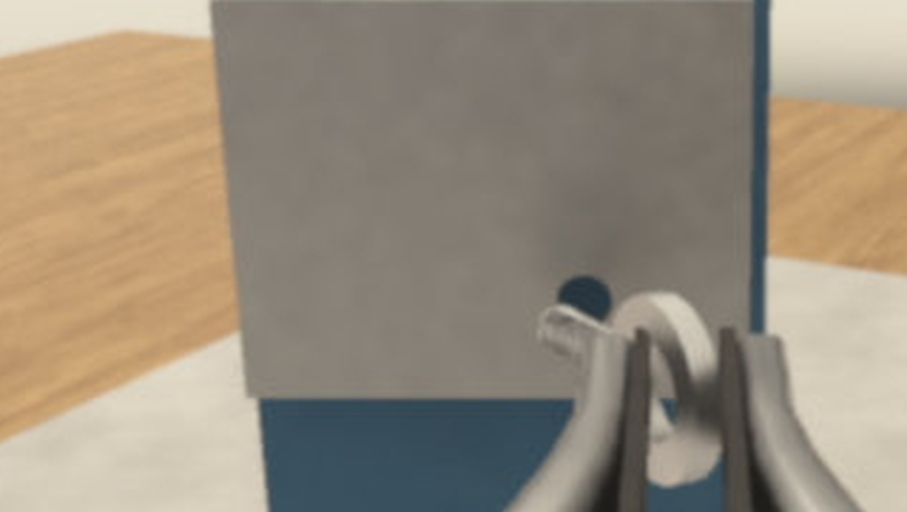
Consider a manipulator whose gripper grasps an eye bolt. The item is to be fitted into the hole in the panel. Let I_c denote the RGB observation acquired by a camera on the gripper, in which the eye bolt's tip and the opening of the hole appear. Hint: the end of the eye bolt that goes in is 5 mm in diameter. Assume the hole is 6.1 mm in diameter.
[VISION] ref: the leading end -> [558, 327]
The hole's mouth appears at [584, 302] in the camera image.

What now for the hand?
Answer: Swing the eye bolt's rear end 27.4° left and 11.1° to the far side, pivoting on its leading end. Shift the eye bolt 2 mm right. Then guide it straight in.
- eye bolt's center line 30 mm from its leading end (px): [699, 408]
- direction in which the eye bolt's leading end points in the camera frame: [-0.48, -0.23, 0.85]
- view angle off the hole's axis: 19.6°
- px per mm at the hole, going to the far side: 8.8
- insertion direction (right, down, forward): [0.01, -0.34, 0.94]
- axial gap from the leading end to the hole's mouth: 8 mm
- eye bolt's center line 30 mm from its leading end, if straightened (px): [530, 447]
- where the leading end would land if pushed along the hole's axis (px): [564, 300]
